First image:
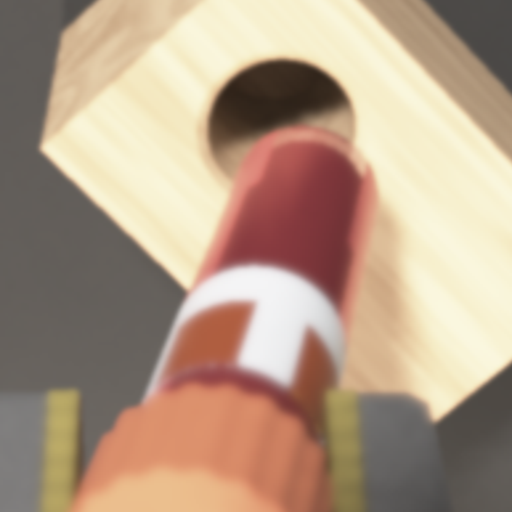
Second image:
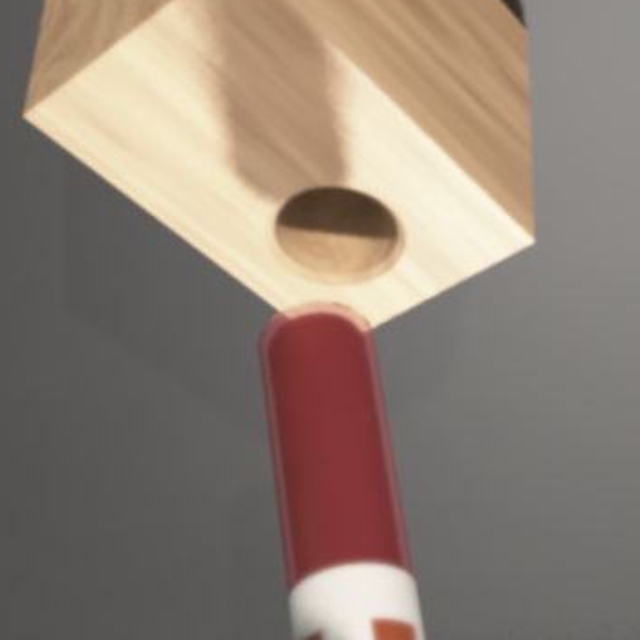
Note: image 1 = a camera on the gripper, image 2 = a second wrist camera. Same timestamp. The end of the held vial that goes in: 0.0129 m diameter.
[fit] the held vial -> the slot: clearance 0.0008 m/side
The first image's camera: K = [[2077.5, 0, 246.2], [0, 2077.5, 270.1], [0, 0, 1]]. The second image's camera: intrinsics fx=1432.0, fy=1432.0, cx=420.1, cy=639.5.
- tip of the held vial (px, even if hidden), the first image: (308, 191)
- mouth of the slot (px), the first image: (282, 132)
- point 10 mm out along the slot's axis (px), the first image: (286, 171)
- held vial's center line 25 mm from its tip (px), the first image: (272, 304)
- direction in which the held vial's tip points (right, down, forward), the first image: [0.14, -0.39, 0.91]
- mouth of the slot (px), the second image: (335, 238)
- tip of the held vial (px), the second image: (315, 334)
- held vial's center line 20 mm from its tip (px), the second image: (337, 487)
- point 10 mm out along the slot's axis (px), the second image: (332, 305)
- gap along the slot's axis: 14.4 mm
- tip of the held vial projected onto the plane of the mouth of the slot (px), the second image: (320, 236)
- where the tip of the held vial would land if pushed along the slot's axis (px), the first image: (300, 133)
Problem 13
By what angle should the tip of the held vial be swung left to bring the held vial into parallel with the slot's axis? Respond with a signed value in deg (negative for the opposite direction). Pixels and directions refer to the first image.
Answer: 9
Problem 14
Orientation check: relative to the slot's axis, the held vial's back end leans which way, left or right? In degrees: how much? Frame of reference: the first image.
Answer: 9 deg left
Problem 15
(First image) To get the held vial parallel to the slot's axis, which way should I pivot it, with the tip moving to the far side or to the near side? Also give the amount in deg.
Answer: 2 deg to the near side
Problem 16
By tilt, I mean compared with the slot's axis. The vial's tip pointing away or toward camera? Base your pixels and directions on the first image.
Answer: away
